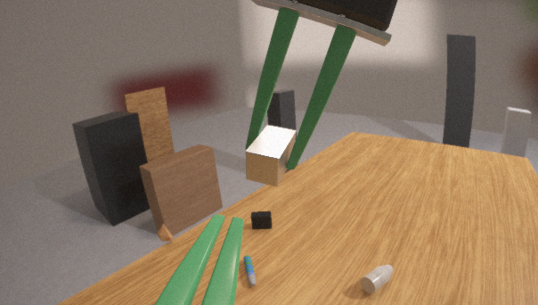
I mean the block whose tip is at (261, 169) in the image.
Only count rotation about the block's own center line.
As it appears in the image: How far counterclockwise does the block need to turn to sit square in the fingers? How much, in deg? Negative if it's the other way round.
-12
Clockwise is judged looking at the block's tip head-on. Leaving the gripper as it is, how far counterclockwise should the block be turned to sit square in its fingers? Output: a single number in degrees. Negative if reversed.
-12
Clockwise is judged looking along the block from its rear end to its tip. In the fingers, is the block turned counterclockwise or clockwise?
clockwise
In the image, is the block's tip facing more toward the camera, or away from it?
toward
